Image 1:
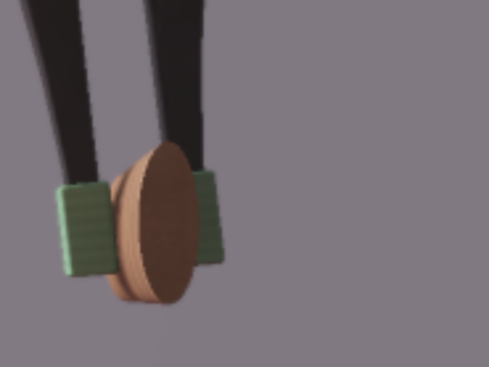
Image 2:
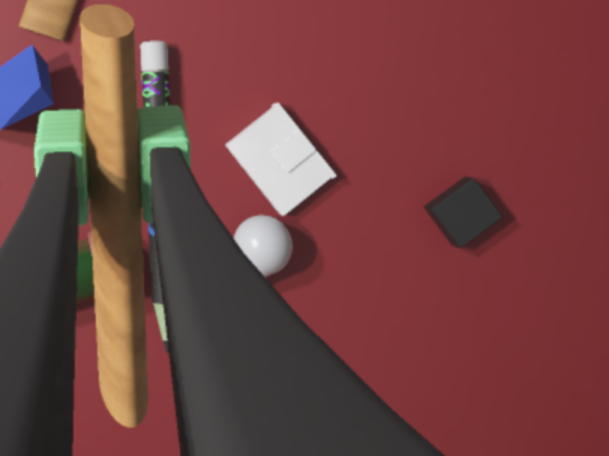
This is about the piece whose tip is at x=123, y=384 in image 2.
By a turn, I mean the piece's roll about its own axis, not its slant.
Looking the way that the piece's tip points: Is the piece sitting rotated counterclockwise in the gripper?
Yes
